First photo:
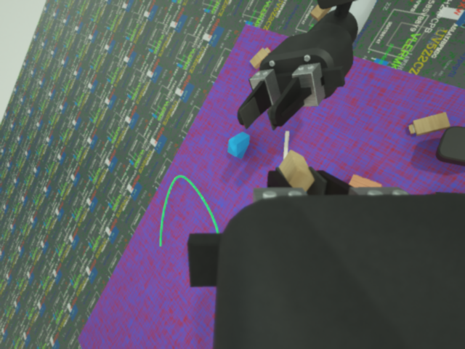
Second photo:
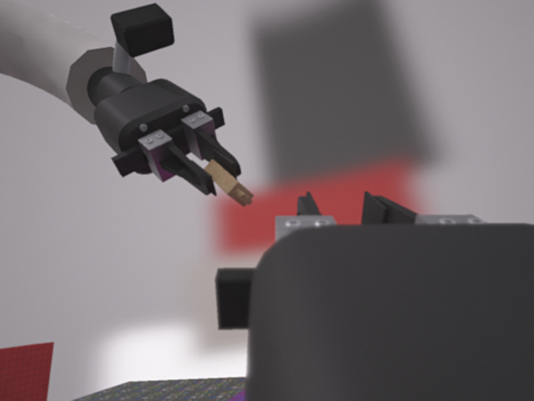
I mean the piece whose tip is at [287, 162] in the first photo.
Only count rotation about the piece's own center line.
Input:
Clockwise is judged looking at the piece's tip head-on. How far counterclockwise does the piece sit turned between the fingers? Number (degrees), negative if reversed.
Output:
28
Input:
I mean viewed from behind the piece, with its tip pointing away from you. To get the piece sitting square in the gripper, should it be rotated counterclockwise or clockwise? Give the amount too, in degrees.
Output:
Counterclockwise, 28 degrees
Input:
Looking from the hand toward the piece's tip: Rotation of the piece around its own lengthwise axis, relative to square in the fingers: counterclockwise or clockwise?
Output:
Clockwise
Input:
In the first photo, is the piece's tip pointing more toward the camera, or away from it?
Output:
Away
